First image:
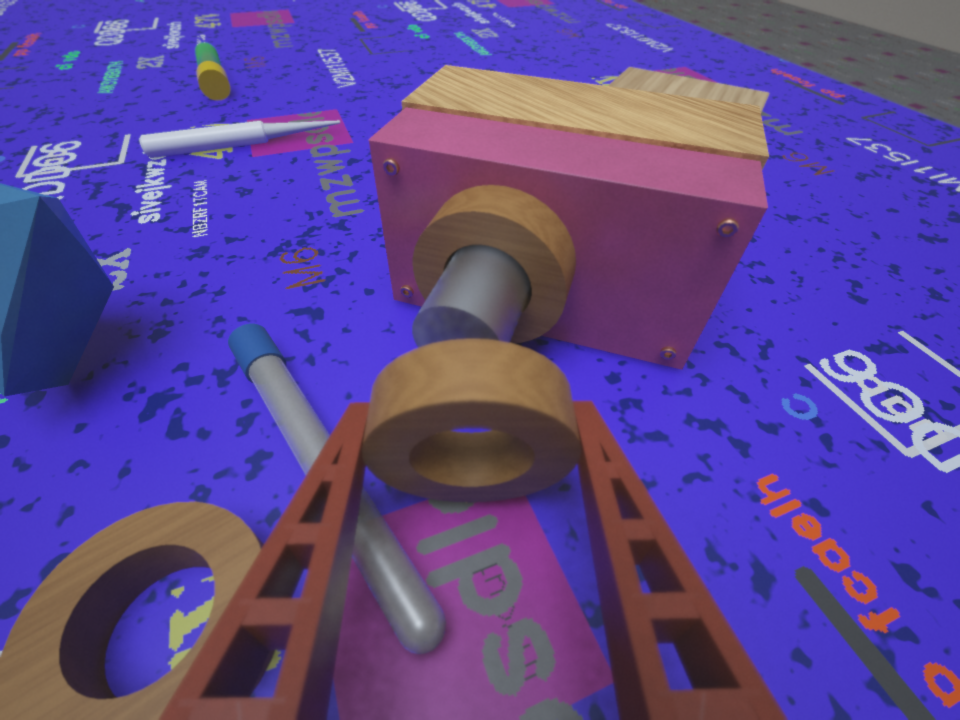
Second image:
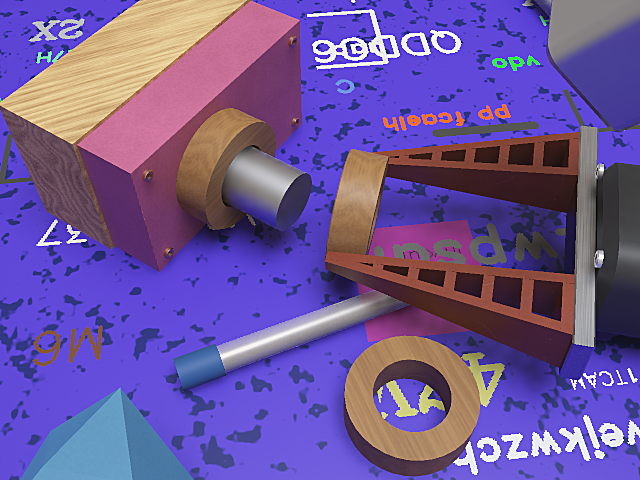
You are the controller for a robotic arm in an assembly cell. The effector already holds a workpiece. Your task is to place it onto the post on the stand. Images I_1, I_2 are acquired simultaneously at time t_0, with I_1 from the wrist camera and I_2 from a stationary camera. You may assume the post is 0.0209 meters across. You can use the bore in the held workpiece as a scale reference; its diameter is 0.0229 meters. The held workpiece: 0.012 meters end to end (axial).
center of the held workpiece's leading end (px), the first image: (471,403)
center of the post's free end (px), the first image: (456,344)
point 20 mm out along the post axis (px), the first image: (419,416)
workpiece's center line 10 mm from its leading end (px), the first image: (471,448)
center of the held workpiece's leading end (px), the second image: (339,207)
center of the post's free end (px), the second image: (294,202)
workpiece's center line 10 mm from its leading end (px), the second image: (368,213)
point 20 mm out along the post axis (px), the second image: (346,228)
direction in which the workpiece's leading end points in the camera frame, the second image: [-0.97, -0.22, 0.10]
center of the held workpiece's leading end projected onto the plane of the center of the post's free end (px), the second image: (307,191)
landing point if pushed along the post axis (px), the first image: (490,359)
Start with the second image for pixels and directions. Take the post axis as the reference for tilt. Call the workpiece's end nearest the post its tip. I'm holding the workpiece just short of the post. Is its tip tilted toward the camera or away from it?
Toward the camera.
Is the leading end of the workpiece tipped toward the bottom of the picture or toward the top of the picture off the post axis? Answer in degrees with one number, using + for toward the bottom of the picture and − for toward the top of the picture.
14
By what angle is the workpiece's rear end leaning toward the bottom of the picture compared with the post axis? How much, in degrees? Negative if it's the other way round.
-14
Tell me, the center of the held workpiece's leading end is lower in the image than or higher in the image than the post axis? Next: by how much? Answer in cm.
0.51 cm higher
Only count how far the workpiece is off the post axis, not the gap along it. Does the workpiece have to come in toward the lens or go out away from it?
in
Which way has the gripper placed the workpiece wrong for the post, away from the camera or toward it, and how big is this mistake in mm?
Away from the camera, 6.2 mm.
